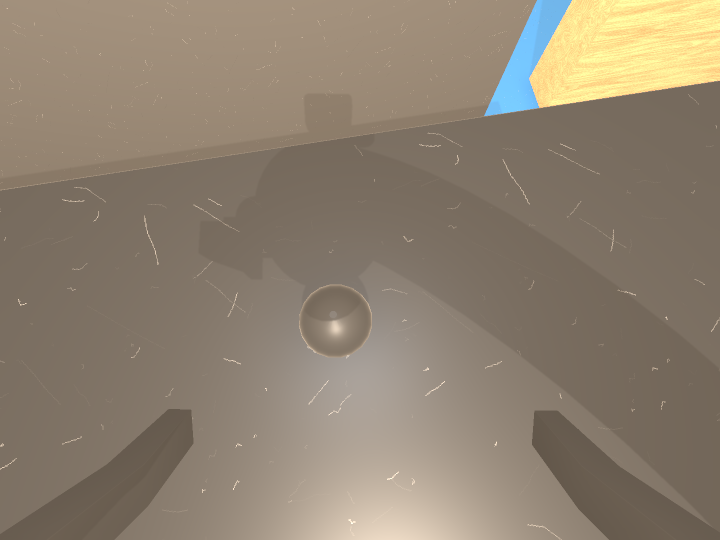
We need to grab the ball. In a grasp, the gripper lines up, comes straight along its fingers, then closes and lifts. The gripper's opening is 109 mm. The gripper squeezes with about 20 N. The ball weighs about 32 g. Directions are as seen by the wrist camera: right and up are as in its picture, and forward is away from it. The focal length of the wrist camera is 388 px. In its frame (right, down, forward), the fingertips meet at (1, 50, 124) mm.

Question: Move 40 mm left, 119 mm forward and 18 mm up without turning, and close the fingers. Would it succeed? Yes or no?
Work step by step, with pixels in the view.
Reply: Open fingertips: (211, 321) and (384, 321)
Their height above the table: 29 mm
Way in: clear.
The fingers overlap it by 18 mm from their tips.
Width at the pads: 44 mm
Once gripped, the pads press on it about 10° from head-on.
Weight: about 32 g
Center of mass: (335, 320)
The pads can hold that.
Answer: Yes
